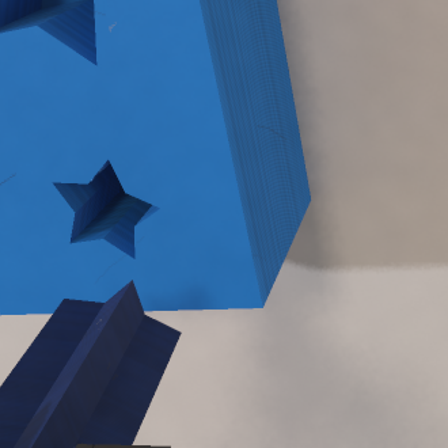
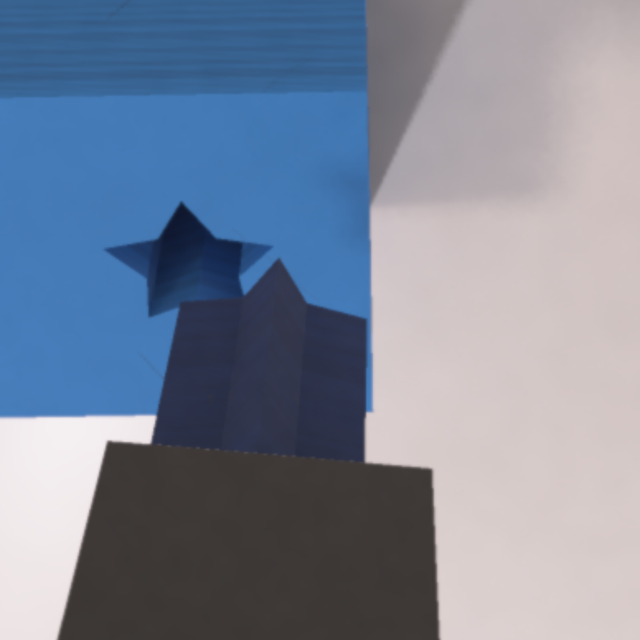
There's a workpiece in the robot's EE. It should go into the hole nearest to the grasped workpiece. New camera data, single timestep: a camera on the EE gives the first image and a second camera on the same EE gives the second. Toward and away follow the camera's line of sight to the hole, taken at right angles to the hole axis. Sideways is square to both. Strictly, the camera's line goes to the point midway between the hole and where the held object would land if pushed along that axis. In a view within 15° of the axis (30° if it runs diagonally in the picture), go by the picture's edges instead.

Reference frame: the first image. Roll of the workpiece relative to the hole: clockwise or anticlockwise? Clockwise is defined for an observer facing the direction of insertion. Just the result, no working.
clockwise

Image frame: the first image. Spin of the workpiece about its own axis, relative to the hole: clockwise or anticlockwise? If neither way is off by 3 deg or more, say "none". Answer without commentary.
clockwise

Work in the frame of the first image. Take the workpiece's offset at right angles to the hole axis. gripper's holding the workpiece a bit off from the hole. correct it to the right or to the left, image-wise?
to the left

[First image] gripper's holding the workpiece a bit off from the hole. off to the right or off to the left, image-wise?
to the right

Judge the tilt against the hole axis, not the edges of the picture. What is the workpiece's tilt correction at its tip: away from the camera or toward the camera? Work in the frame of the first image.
The tip needs 5.1° toward the camera.

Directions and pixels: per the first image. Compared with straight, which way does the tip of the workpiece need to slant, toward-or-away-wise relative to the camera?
Toward the camera

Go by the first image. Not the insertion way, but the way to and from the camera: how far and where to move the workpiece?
1.2 mm closer to the camera

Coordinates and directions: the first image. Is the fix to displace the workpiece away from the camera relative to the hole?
No
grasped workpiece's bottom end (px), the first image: (119, 331)
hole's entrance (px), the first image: (105, 211)
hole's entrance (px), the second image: (191, 267)
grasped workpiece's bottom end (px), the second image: (272, 333)
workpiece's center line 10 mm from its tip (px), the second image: (264, 402)
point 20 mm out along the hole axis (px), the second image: (172, 398)
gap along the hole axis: 19.2 mm
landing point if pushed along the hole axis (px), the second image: (280, 208)
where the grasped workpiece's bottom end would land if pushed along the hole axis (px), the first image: (166, 263)

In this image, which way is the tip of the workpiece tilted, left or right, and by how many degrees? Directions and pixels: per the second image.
Right, 2.0 degrees

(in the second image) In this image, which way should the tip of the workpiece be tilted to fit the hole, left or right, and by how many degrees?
Left, 2.0 degrees
